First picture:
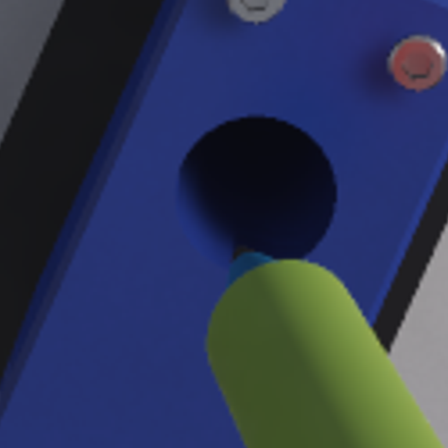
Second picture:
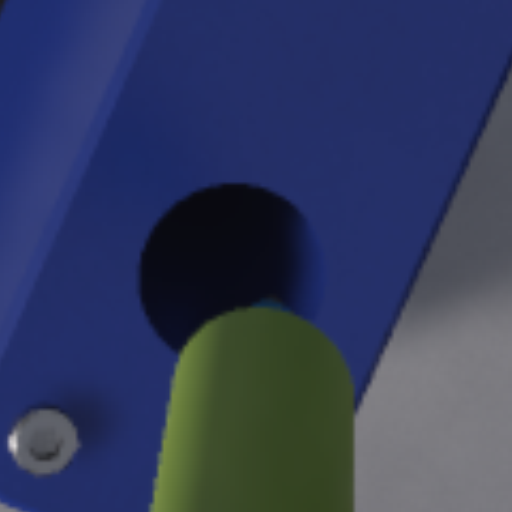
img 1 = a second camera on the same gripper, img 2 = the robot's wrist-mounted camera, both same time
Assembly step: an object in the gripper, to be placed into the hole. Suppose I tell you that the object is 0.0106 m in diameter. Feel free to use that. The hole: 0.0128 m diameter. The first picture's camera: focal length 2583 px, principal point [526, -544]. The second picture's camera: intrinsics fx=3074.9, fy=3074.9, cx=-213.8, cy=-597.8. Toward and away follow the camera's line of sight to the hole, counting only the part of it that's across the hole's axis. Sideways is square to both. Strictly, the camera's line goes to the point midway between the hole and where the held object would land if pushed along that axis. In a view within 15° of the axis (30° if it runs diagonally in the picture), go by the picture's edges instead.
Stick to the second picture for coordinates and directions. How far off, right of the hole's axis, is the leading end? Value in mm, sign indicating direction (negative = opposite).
1.3
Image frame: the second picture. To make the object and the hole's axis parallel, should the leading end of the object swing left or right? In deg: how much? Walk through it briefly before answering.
Leading end at [271, 304]
30 mm back along its center line: [255, 485]
If it were straight, that would be at [386, 490]
The difference has a component of 110.1 px left
At about 18.34 px/mm, that's 110.1 / 18.34 = 6.0 mm
Its tail end leans asin(6.0 / 30) = 12° that way, so its leading end points right
So: 12 degrees left
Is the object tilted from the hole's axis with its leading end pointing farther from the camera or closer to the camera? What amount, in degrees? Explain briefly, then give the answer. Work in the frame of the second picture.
Leading end at [271, 304]
30 mm back along its center line: [255, 485]
If it were straight, that would be at [386, 490]
The difference has a component of 65.8 px closer to the camera
At about 17.82 px/mm, that's 65.8 / 17.82 = 3.7 mm
Its tail end leans asin(3.7 / 30) = 7° that way, so its leading end points farther from the camera
So: 7 degrees farther
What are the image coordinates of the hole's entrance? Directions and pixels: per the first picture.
[255, 195]
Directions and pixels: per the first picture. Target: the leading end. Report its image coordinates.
[240, 253]
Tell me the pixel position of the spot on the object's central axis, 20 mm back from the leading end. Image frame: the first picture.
[292, 354]
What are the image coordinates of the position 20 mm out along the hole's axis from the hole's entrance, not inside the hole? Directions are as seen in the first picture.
[240, 287]
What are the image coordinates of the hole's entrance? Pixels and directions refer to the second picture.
[232, 276]
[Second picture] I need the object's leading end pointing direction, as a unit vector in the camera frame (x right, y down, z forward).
[0.18, -0.04, 0.98]
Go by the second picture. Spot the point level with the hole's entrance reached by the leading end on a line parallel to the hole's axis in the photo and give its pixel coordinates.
[242, 256]
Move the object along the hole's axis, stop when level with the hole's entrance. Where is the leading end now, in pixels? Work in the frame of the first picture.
[247, 211]
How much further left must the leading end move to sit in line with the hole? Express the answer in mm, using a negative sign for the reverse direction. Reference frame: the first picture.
-0.5
